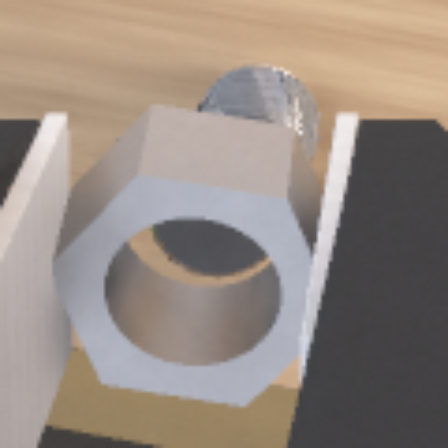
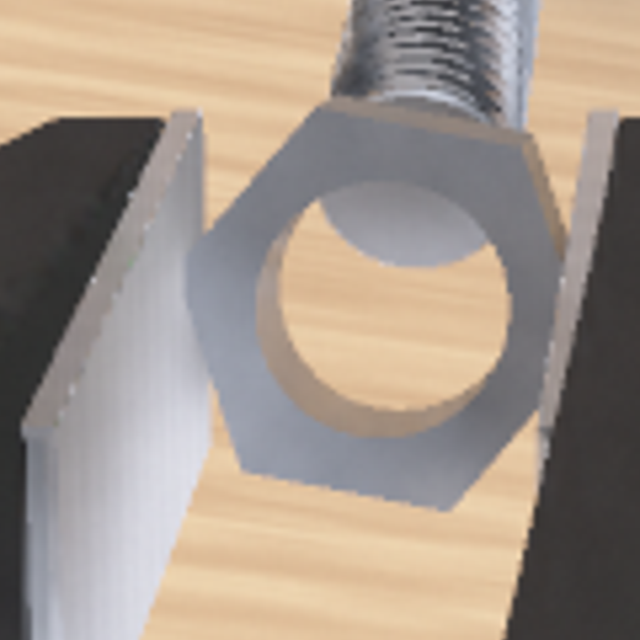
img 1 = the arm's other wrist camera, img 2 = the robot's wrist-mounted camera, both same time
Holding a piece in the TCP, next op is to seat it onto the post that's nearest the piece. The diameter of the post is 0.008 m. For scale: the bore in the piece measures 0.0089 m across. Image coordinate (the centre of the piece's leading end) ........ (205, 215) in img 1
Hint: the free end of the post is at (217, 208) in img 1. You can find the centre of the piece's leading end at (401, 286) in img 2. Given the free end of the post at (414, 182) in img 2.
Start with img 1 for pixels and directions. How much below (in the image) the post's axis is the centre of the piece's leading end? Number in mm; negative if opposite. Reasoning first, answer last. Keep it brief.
Leading end at (205, 215), post at (217, 208)
Gap along the axis ≈ 6.3 mm
Pushed straight on, it lands at (218, 190)
Its miss has a component of 17.7 px up in the image
Scale that way ≈ 18.27 px/mm
Offset = 17.7 / 18.27 = 1.0 mm
Final answer: -1.0
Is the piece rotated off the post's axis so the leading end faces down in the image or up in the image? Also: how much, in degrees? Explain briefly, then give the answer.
Leading end at (205, 215)
10 mm back along its center line: (186, 331)
If it were straight, that would be at (183, 259)
The difference has a component of 76.3 px down in the image
At about 20.37 px/mm, that's 76.3 / 20.37 = 3.7 mm
Its rear end leans asin(3.7 / 10) = 22° that way, so its leading end points up in the image
Final answer: Up, 22°
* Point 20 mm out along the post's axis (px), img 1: (173, 297)
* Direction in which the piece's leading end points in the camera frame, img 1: [0.00, -0.39, 0.92]
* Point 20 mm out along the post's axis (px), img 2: (366, 460)
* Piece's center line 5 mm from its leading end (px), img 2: (387, 303)
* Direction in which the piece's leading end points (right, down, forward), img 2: [0.00, 0.08, 1.00]
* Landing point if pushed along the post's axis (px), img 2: (415, 205)
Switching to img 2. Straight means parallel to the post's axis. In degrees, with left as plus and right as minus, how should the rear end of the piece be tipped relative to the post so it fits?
-4°
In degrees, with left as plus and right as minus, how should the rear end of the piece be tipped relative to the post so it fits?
-4°
